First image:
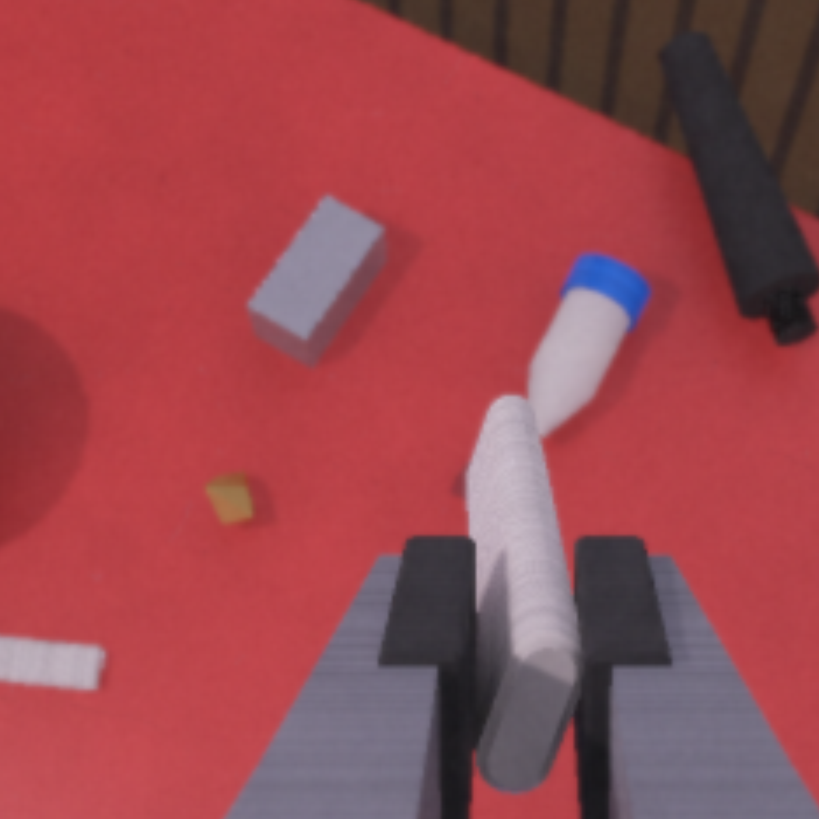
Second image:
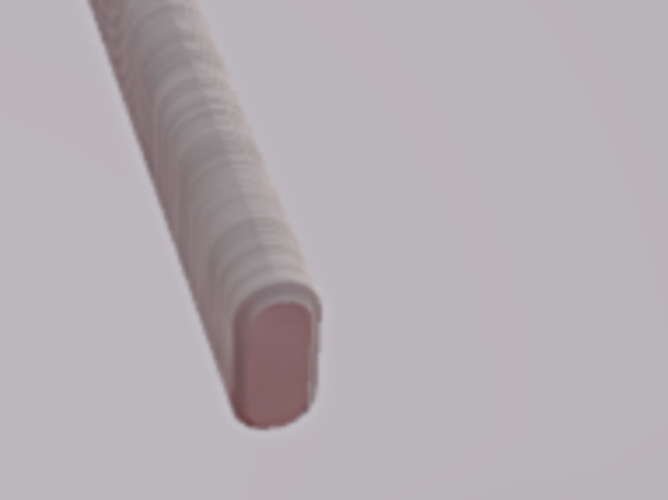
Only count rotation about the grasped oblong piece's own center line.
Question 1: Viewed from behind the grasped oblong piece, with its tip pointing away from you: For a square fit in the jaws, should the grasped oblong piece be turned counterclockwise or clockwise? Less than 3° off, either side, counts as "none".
Counterclockwise
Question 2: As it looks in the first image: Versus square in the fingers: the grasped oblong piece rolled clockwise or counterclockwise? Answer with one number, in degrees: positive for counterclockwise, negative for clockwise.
-19
